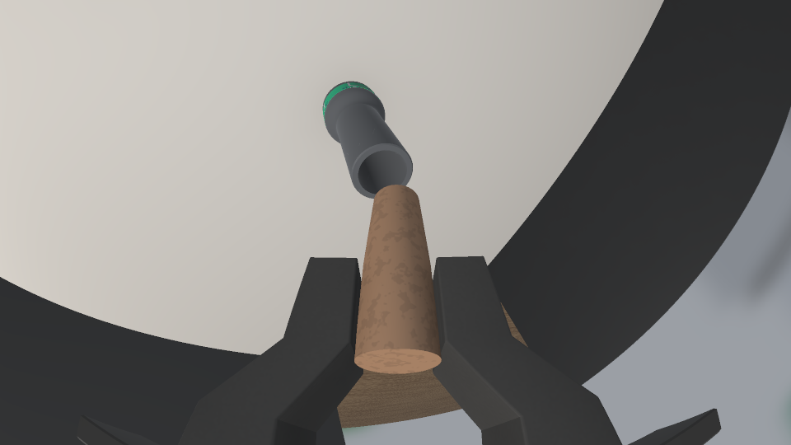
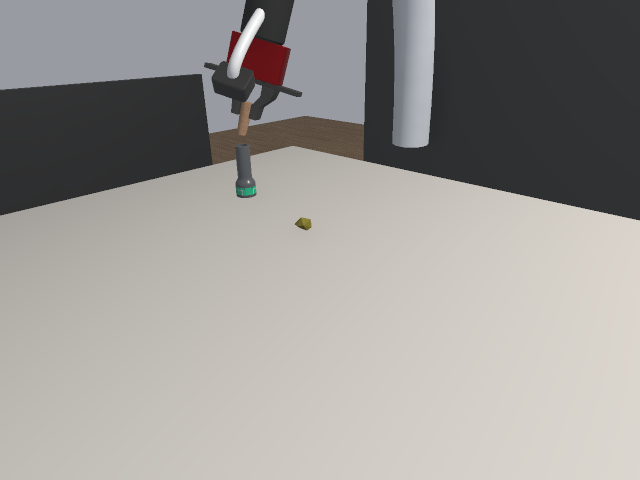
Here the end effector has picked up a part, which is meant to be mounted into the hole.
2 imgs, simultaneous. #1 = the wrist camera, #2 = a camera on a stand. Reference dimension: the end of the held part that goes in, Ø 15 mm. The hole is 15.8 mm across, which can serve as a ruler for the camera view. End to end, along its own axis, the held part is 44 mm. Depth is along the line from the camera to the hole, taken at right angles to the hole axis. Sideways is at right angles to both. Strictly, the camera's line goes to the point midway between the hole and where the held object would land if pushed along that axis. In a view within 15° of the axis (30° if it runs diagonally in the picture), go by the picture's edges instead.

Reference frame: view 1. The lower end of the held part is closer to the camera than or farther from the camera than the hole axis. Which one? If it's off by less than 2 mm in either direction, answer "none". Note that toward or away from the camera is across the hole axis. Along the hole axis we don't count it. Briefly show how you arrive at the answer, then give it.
View 1: tip at (396, 202), hole at (382, 173)
View 2: tip at (241, 134), hole at (242, 145)
Let g be the gap along the axis, d the offset away from view 1's camera, and s the offset to the right in view 1
s ≈ -0.3 mm
In view 1 it looks 8.8 mm out along the axis: 0.54 g + 0.84 d = 8.8
In view 2 it looks 14.9 mm out along the axis: 0.98 g + 0.22 d + 0.01 s = 14.9
Solving: g = 15.0 mm, d = 0.8 mm
So: none

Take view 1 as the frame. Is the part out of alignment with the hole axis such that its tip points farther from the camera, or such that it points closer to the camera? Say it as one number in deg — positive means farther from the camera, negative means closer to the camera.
0

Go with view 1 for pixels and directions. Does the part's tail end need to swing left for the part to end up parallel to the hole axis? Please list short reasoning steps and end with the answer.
Tip at (396, 202)
30 mm back along its center line: (397, 300)
If it were straight, that would be at (437, 286)
The difference has a component of 42.9 px left
At about 4.9 px/mm, that's 42.9 / 4.9 = 8.8 mm
Its tail end leans asin(8.8 / 30) = 17° that way, so its tip points right
So: no

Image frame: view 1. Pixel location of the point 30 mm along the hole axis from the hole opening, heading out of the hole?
(414, 235)

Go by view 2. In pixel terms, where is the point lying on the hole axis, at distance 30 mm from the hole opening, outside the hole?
(240, 123)

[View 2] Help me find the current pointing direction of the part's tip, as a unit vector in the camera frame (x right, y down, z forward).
[-0.28, 0.88, 0.38]

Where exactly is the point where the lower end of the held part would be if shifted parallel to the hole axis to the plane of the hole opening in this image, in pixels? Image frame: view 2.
(242, 145)

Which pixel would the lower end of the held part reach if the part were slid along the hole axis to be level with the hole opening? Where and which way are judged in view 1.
(383, 175)
